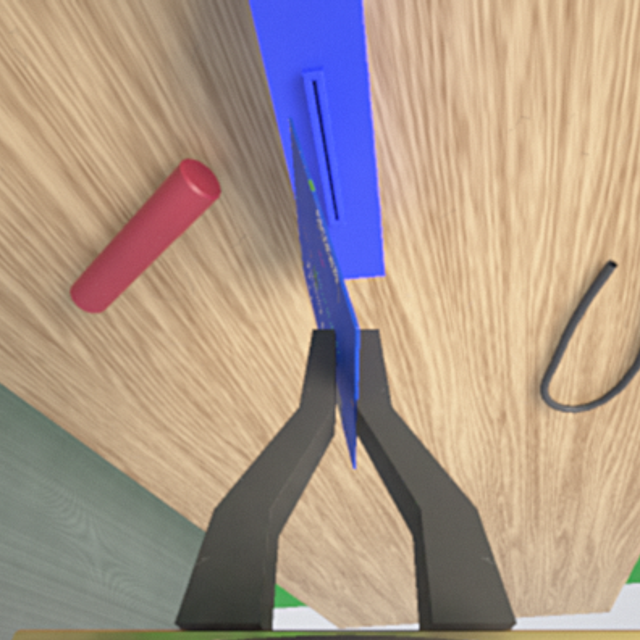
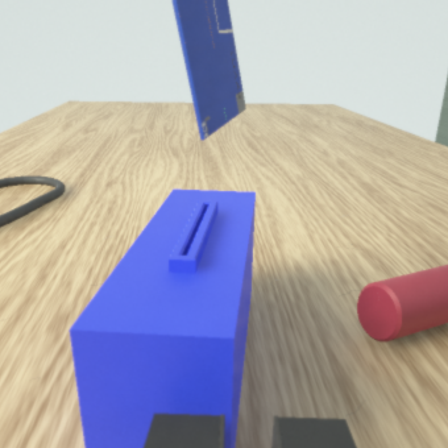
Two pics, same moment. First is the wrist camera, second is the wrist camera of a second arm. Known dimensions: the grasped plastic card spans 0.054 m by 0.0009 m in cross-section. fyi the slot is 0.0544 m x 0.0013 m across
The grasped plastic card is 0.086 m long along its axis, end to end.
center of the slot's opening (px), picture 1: (326, 159)
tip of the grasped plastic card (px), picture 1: (297, 200)
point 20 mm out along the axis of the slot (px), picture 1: (325, 191)
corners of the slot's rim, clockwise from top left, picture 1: (312, 85), (316, 84), (338, 219), (334, 219)
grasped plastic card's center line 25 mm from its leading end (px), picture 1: (309, 246)
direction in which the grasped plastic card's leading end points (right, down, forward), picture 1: [-0.21, -0.76, 0.62]
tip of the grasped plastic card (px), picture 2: (227, 122)
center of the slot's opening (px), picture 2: (197, 224)
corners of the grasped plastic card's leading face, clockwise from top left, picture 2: (202, 139), (242, 110), (245, 109), (206, 139)
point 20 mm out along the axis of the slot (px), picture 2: (196, 153)
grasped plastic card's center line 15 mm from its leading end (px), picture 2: (215, 59)
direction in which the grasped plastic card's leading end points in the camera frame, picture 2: [0.20, 0.86, 0.46]
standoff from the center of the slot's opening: 28 mm
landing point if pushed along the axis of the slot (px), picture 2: (225, 229)
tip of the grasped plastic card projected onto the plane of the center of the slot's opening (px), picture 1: (301, 153)
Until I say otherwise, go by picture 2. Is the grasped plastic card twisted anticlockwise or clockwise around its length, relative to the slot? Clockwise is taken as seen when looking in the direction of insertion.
clockwise
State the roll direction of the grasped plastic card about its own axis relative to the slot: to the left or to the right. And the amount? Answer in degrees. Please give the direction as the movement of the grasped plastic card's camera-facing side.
7° left
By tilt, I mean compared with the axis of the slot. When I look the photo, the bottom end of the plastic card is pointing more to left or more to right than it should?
right
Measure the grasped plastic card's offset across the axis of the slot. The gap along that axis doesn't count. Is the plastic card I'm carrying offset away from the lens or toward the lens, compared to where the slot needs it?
It's offset toward the lens.
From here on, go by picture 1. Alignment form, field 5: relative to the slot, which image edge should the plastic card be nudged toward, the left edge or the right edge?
Right edge
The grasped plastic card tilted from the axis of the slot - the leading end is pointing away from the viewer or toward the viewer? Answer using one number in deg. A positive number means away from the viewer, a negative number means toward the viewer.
3
